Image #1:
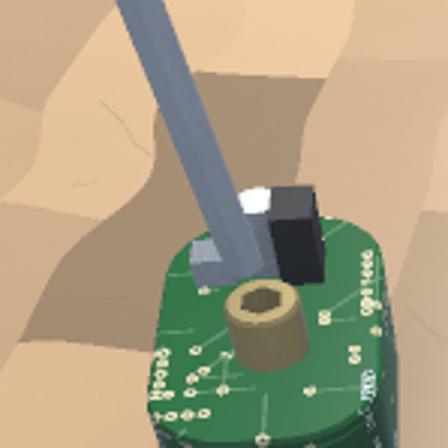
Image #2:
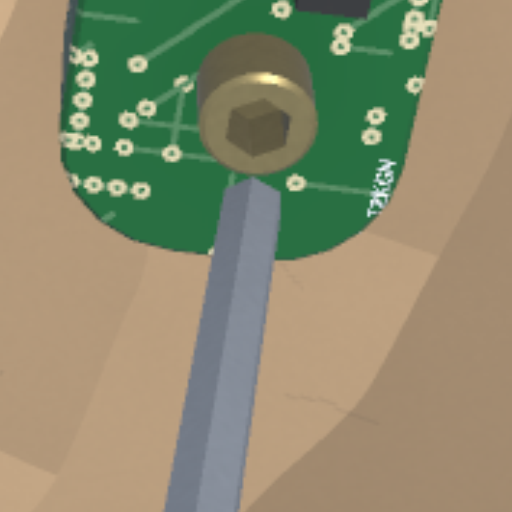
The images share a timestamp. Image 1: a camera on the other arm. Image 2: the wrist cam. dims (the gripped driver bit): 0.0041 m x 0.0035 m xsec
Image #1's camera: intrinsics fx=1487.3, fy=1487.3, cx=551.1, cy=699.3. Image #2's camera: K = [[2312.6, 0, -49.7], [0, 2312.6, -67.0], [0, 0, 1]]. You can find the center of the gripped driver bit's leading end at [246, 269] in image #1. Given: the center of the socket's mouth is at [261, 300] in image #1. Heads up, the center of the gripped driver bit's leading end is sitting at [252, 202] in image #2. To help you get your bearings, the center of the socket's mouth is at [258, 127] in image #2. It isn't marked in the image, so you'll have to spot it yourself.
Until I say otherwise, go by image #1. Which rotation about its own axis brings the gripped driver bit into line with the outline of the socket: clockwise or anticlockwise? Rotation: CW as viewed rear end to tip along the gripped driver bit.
clockwise
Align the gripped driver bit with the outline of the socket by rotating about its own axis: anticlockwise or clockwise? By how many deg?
clockwise, 9°
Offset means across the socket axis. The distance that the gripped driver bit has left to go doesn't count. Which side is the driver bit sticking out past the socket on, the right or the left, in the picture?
left
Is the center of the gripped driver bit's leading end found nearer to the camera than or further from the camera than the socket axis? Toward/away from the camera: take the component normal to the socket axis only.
nearer
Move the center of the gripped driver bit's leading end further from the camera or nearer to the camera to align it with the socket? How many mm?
further, 2.3 mm
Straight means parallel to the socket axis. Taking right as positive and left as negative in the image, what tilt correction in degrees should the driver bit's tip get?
-7°
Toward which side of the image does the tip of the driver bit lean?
Right
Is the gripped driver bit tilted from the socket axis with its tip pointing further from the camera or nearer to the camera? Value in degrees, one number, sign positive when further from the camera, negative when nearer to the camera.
-4
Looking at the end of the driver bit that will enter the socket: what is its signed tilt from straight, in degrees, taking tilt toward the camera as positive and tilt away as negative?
4°
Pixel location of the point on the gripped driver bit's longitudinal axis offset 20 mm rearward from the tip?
[168, 74]
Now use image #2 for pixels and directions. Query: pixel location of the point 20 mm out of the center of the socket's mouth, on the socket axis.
[276, 304]
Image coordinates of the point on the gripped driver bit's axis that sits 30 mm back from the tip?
[207, 476]
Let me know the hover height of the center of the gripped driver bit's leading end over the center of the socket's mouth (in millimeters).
5.5 mm
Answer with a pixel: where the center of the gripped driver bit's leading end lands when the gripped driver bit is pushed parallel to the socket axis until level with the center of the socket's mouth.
[248, 158]
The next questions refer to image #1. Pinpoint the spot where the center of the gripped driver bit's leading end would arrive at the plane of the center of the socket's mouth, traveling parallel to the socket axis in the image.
[257, 315]
